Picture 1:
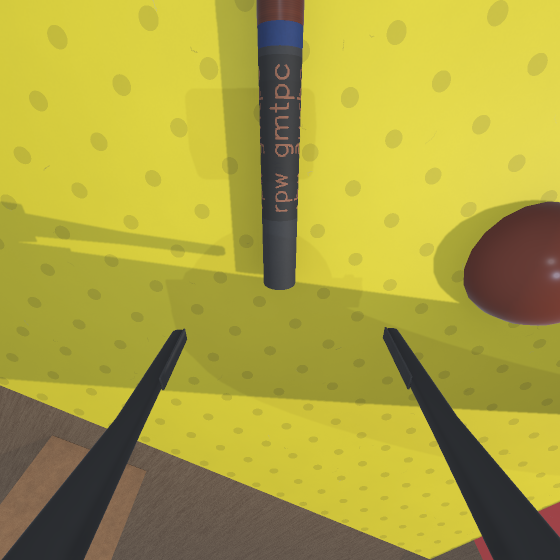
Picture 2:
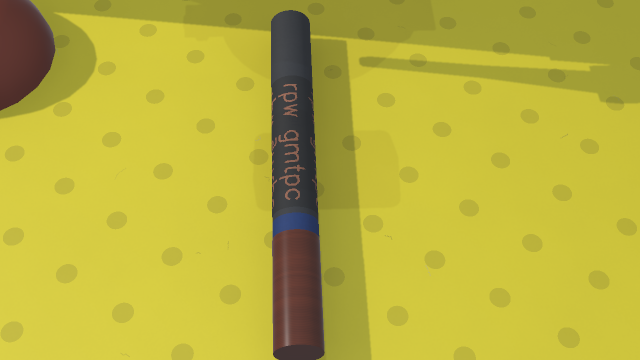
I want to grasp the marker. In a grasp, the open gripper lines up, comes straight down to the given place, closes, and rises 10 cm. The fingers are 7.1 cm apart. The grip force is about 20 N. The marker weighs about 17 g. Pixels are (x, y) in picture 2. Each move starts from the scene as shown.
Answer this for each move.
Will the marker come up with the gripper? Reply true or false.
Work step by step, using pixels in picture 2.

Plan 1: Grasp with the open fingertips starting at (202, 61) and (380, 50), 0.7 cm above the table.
Way in: clear.
The fingers overlap it by 0.9 cm from their tips.
Width at the pads: 1.5 cm
Once gripped, the pads press on it head-on.
Weight: about 17 g
Center of mass: (294, 167), 5.4 cm horizontally from the middle of where it's gripped
The pads can hold that.
Answer: true

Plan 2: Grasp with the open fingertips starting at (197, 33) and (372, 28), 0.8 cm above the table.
Way in: clear.
The fingers overlap it by 0.8 cm from their tips.
Width at the pads: 1.5 cm
Once gripped, the pads press on it about 5° from head-on.
Weight: about 17 g
Center of mass: (294, 167), 6.7 cm horizontally from the middle of where it's gripped
The pads can hold that.
Answer: true

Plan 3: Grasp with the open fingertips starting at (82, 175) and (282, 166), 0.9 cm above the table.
Way in: a finger hits the marker at (292, 156).
Answer: false
